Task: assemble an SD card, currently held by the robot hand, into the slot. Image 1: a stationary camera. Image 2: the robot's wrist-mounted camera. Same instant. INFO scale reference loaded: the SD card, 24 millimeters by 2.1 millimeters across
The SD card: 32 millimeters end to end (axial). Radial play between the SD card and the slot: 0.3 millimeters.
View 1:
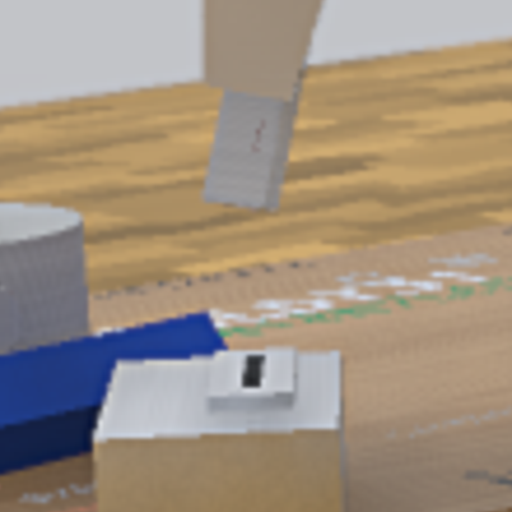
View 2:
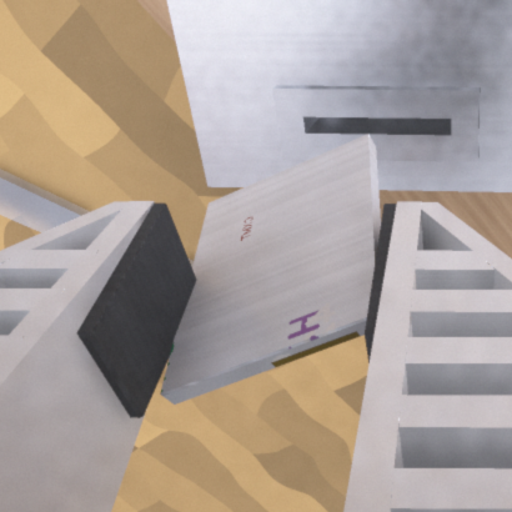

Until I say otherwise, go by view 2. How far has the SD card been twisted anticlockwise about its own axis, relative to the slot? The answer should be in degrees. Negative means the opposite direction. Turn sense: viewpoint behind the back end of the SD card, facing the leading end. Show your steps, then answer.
Across its leading end, its midline runs from (213, 207) to (372, 139)
Matched to the slot, that would run from (197, 180) to (381, 168)
So it's rolled about 22° anticlockwise
=> +22
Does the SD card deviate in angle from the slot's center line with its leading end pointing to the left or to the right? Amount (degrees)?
Left, 10°
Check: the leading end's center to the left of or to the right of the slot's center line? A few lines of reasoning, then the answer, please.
Leading end at (290, 174), slot at (377, 126)
Gap along the axis ≈ 24.7 mm
Pushed straight in, it lands at (332, 123)
Its miss has a component of 44.7 px to the left
Scale that way ≈ 5.96 px/mm
Offset = 44.7 / 5.96 = 7.5 mm
=> Left
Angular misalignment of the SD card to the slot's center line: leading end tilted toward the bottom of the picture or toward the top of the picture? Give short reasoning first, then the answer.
Leading end at (290, 174)
30 mm back along its center line: (272, 347)
If it were straight, that would be at (198, 288)
The difference has a component of 66.7 px toward the bottom of the picture
At about 9.03 px/mm, that's 66.7 / 9.03 = 7.4 mm
Its back end leans asin(7.4 / 30) = 14° that way, so its leading end points toward the top of the picture
=> Up
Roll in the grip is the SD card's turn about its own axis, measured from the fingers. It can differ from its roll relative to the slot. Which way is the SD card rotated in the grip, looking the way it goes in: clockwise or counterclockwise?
counterclockwise
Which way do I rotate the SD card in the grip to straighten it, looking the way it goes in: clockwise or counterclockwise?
clockwise
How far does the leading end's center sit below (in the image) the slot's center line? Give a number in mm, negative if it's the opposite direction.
-0.4
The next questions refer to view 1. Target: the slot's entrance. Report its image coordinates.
(253, 371)
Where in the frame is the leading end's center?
(238, 206)
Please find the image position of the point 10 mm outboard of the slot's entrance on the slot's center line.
(248, 301)
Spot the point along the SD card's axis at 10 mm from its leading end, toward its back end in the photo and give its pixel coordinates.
(252, 135)
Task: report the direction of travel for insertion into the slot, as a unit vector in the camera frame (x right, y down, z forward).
[0.05, 0.97, 0.22]
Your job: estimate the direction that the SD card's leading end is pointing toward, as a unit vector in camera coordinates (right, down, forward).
[-0.20, 0.98, 0.04]
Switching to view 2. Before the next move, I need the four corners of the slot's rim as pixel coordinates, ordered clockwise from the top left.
(303, 116), (451, 118), (451, 135), (305, 133)
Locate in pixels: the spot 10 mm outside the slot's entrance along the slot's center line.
(366, 144)
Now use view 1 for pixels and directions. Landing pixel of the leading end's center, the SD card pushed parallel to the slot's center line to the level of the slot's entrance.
(248, 381)
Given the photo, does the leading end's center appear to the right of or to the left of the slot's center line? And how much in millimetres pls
Left, 0.7 mm
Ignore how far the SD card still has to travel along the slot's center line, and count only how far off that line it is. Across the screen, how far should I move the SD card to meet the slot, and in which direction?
0.7 mm to the right
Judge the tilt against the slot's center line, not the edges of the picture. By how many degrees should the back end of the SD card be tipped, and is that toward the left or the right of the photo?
15°, toward the left.
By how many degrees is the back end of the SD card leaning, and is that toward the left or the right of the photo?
15°, toward the right.
